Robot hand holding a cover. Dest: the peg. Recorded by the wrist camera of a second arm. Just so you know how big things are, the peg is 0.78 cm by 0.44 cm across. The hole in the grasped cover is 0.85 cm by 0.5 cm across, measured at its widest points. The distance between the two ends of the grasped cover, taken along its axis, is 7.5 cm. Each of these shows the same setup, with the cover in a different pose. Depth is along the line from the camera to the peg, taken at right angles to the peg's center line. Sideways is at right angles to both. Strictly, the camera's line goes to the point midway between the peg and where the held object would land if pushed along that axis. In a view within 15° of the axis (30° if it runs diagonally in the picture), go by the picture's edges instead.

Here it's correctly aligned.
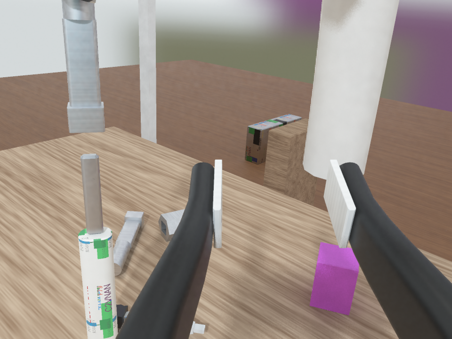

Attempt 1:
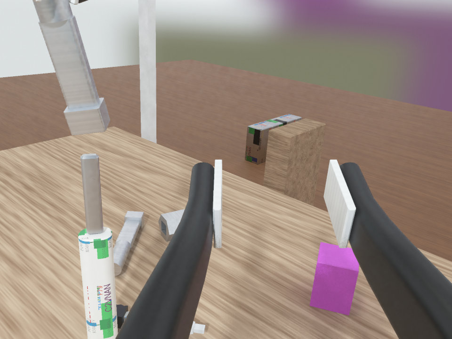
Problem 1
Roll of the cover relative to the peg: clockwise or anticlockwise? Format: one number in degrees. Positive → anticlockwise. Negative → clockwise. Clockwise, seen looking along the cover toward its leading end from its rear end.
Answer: -13.7
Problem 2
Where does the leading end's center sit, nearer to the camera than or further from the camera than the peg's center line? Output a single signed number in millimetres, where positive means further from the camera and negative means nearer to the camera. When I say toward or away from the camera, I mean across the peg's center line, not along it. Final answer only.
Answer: -3.7
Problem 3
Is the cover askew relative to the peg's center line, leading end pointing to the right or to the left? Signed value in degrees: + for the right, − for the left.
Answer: 12.1
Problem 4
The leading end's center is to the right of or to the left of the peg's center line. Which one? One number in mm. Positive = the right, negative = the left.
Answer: 1.6
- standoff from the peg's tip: 13.7 mm

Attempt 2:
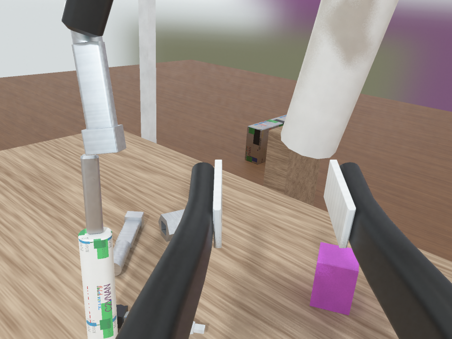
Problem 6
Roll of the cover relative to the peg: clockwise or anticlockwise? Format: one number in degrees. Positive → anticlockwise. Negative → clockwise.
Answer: -22.2
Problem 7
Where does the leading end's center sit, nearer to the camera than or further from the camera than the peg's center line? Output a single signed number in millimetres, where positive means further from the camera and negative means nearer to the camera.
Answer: -8.1
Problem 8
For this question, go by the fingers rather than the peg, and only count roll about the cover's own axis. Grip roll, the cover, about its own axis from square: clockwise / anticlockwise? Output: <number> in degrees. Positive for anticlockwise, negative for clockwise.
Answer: -19.5
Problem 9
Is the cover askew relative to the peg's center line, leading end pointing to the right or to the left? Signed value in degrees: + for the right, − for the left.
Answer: 5.7
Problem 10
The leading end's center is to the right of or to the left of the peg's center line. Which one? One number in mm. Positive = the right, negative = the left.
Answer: 7.2
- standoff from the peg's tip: 4.0 mm

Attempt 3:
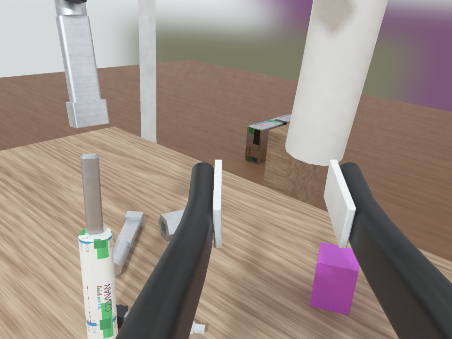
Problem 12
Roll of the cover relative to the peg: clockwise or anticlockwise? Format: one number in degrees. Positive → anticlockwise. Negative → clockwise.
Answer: 18.0
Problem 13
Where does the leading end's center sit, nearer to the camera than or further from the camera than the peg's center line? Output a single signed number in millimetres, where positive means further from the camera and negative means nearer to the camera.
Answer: 1.9
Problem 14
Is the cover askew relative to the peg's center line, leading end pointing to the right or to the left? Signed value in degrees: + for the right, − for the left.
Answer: 4.7
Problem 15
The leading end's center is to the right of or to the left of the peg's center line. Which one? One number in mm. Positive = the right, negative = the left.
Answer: 1.0
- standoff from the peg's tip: 13.1 mm

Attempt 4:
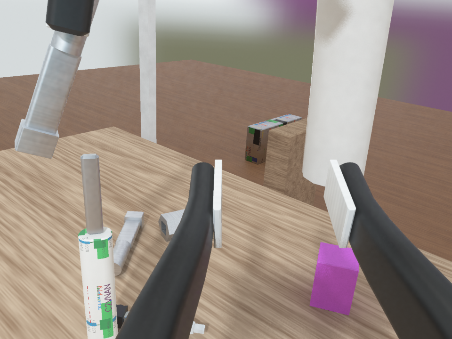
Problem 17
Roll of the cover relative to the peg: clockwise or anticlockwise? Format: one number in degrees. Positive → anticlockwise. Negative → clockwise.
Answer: 9.4
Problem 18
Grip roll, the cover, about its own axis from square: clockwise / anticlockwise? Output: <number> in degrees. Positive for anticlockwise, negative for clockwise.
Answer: 9.4
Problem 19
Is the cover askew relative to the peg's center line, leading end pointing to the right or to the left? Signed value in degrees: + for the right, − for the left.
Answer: -21.6
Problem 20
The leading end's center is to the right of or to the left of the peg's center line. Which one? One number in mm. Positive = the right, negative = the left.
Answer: -22.7
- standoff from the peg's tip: 3.0 mm

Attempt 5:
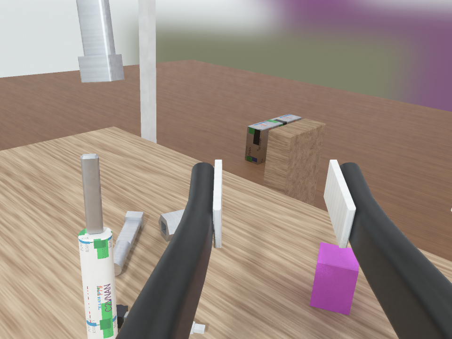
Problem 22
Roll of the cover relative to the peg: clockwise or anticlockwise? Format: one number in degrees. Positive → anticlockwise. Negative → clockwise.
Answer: -32.7
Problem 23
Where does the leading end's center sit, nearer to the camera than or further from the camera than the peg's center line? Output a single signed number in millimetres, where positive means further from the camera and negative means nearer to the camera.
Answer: 1.2
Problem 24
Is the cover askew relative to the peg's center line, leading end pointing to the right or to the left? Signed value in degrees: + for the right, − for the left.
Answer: 4.3
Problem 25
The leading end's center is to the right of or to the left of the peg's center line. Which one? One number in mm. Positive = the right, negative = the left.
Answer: 7.8
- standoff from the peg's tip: 32.4 mm

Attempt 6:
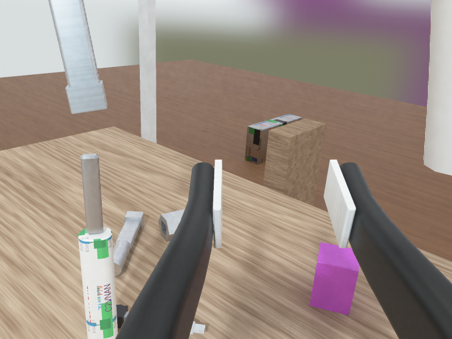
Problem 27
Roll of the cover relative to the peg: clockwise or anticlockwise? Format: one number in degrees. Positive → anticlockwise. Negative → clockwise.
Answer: -1.2
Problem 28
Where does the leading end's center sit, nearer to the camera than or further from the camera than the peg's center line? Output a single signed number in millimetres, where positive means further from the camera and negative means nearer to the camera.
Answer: -0.6
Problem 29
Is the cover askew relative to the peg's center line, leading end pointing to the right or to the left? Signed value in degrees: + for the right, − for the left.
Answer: 8.0
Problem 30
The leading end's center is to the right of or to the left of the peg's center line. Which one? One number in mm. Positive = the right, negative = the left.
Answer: 1.6
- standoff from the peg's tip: 20.9 mm

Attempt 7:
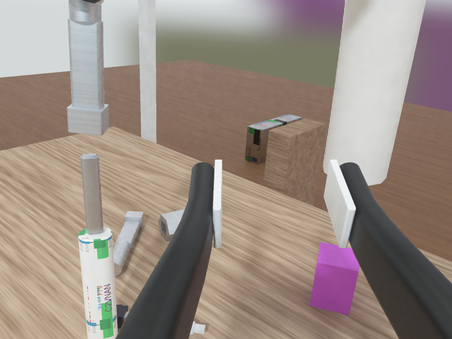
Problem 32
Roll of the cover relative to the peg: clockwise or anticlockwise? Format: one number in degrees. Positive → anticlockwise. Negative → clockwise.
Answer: -15.8
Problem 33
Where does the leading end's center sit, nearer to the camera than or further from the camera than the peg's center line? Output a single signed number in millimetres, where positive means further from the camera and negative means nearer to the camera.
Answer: -1.3
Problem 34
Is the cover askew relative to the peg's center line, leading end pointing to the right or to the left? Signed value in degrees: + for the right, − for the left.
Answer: -2.2
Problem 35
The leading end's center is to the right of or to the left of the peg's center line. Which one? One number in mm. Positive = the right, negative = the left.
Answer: 0.6
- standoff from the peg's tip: 11.9 mm
